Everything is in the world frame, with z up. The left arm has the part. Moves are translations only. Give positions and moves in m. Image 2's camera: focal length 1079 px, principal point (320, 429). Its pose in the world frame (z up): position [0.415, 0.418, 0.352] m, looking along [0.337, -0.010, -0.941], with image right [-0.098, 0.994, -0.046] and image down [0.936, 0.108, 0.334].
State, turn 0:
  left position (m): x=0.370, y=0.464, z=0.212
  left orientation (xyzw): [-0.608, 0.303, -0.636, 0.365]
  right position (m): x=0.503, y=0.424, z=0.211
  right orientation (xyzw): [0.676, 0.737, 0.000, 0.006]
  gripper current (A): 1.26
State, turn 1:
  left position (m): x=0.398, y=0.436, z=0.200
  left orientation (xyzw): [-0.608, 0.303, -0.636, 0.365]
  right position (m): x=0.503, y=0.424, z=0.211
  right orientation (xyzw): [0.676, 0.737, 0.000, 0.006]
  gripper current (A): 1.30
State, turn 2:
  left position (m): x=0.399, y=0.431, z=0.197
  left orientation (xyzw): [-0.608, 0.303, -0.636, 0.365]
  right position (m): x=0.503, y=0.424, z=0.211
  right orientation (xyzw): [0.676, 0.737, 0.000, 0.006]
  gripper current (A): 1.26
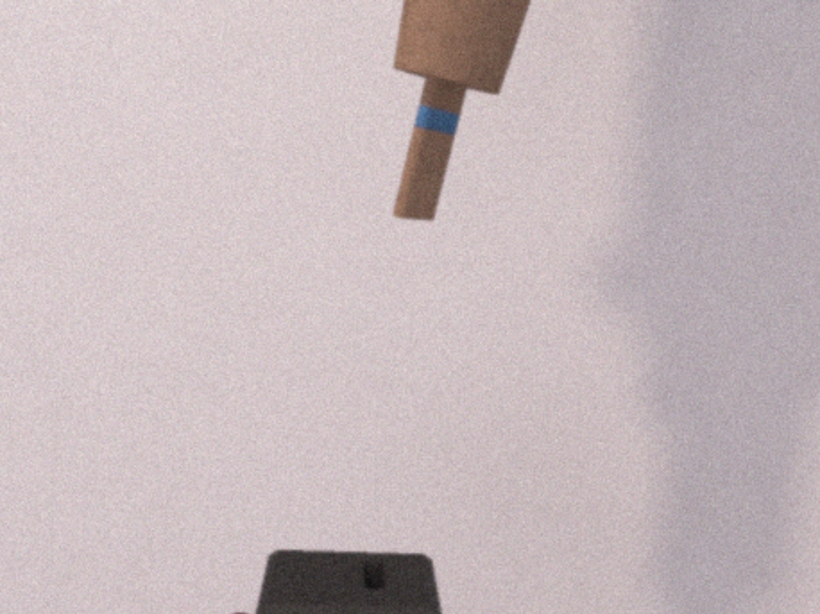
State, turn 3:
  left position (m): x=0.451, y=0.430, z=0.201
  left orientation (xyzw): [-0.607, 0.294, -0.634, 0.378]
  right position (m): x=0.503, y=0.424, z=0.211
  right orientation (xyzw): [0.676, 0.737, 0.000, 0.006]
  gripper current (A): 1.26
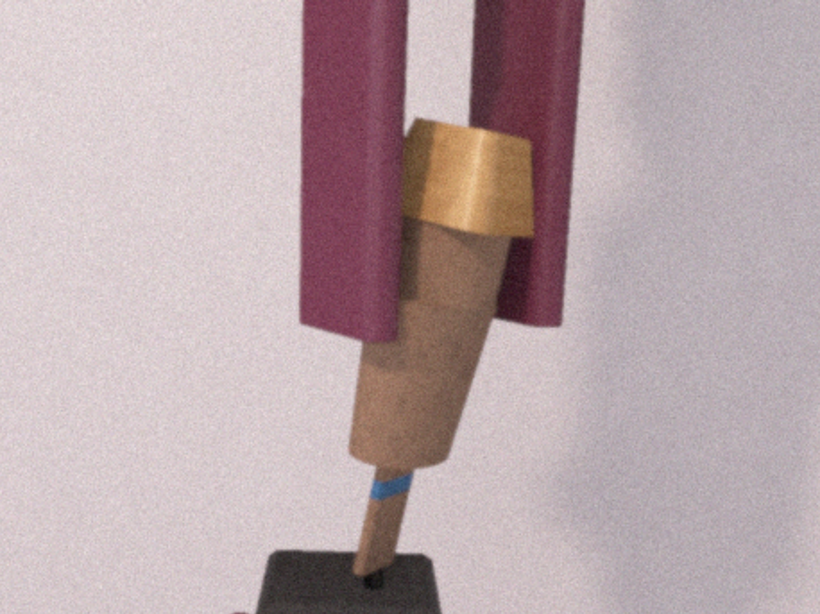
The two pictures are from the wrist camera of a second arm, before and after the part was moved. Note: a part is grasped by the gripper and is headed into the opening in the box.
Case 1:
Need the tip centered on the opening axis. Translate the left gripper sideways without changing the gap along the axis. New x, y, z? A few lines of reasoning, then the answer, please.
Now at x=0.451, y=0.430, z=0.201
Move by x=0.000, y=0.000, z=0.002
x: 0.451 + 0.000 = 0.451
y: 0.430 + 0.000 = 0.430
z: 0.201 + 0.002 = 0.203
Answer: x=0.451, y=0.430, z=0.203
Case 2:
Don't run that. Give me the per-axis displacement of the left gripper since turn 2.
x=0.052, y=-0.001, z=0.004
